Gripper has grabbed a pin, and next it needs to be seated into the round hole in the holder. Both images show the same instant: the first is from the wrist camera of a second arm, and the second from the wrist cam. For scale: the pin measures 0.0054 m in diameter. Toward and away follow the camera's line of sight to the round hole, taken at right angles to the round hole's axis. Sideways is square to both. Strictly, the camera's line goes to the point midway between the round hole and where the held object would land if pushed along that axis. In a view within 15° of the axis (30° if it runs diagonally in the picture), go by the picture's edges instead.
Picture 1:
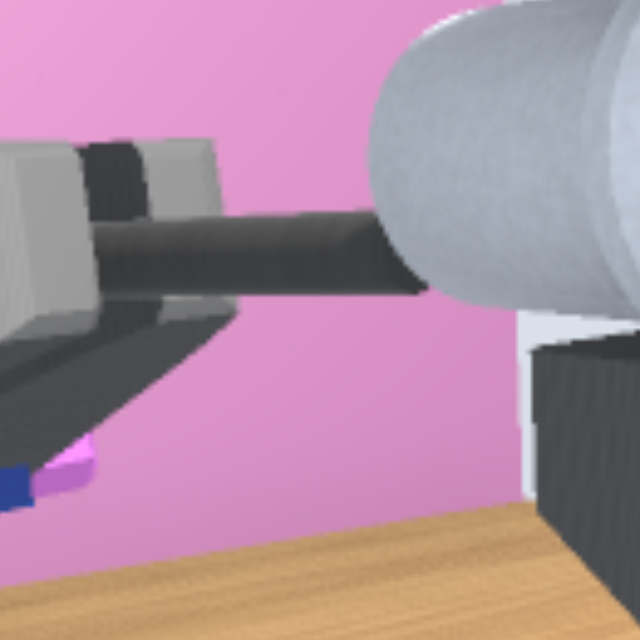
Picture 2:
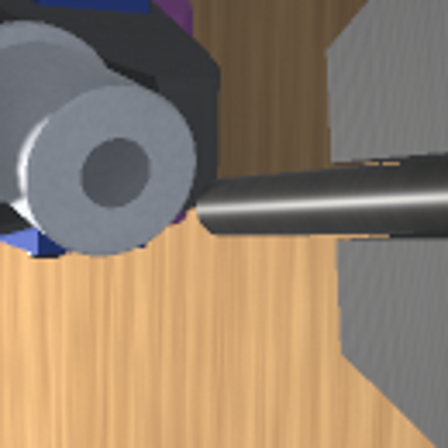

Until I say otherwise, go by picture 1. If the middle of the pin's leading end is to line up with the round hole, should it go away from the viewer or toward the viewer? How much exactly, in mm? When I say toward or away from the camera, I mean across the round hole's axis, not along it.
Toward, 0.6 mm
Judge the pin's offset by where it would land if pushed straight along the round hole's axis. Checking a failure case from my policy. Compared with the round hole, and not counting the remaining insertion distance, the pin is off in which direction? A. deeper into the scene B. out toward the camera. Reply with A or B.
A
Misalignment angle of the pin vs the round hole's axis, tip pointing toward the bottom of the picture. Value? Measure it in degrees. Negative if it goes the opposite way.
-2
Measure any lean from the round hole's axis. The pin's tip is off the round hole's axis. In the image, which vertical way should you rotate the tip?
Down
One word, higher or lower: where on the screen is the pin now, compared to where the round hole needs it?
lower
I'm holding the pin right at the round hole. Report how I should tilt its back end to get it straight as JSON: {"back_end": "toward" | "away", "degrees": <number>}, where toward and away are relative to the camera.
{"back_end": "away", "degrees": 19}
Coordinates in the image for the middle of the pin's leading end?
(414, 251)
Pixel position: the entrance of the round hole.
(498, 157)
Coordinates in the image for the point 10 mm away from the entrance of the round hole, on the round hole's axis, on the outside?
(412, 160)
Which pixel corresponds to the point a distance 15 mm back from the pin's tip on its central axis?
(247, 255)
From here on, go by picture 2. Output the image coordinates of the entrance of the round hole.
(116, 173)
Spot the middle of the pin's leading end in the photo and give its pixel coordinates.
(222, 207)
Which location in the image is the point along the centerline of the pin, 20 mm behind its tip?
(351, 200)
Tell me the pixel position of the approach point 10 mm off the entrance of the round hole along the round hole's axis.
(163, 204)
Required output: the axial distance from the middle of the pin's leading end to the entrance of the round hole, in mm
10.7 mm
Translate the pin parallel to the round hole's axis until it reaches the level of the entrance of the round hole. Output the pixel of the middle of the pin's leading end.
(170, 174)
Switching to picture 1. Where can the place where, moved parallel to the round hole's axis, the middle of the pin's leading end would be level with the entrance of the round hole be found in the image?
(506, 255)
